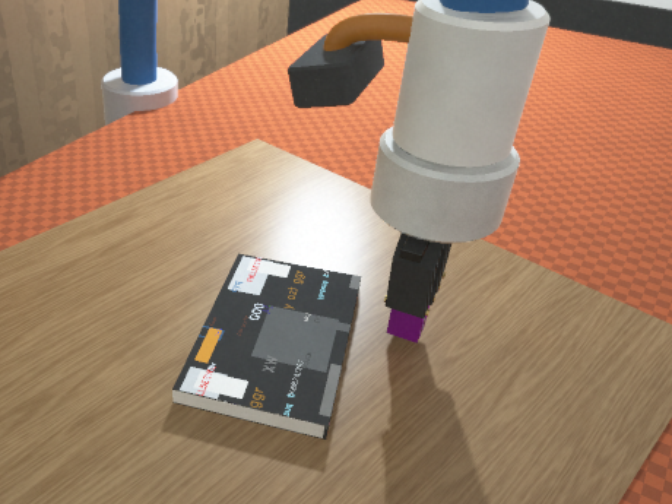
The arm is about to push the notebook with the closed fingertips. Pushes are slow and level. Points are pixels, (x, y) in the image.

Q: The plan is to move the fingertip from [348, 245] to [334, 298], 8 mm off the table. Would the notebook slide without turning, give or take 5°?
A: No.
